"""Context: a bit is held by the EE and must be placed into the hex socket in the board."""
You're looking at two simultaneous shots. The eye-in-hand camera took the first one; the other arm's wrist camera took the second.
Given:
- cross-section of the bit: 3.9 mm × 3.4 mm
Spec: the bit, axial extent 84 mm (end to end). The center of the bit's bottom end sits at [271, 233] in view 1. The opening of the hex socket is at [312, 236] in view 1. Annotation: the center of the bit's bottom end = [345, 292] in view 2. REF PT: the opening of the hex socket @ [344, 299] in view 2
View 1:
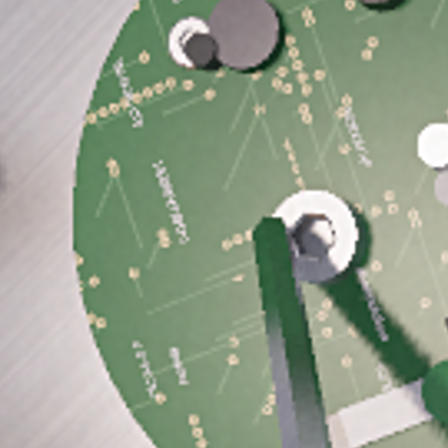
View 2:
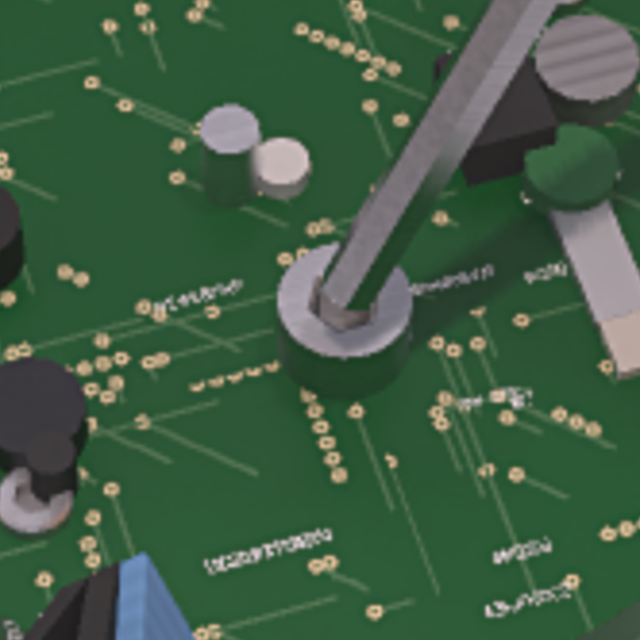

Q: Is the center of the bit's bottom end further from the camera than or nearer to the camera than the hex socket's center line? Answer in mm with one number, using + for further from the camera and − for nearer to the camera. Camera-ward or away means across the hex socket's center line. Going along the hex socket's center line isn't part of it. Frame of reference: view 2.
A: -3
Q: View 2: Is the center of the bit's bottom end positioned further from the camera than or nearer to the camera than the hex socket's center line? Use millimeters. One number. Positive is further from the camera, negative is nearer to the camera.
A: -3
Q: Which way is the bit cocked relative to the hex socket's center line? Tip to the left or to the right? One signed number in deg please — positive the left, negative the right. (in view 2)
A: 23
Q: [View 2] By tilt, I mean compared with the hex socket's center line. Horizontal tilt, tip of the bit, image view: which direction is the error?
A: Left
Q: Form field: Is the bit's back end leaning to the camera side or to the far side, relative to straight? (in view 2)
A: The back end leans 16° to the far side.
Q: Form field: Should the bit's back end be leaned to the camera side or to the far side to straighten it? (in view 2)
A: The back end should be leaned 16° to the camera side.
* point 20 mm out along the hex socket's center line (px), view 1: [267, 219]
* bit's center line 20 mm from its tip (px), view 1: [283, 303]
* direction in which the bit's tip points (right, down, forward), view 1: [-0.02, -0.51, 0.86]
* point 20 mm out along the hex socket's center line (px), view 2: [351, 122]
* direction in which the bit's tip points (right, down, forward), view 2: [-0.40, 0.58, 0.71]
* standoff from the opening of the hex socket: 5 mm
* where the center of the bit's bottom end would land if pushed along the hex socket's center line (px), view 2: [343, 337]
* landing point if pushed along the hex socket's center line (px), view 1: [283, 237]
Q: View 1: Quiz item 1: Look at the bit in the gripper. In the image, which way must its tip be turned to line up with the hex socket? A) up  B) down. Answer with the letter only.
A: B
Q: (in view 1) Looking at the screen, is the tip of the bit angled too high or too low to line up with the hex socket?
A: Too high
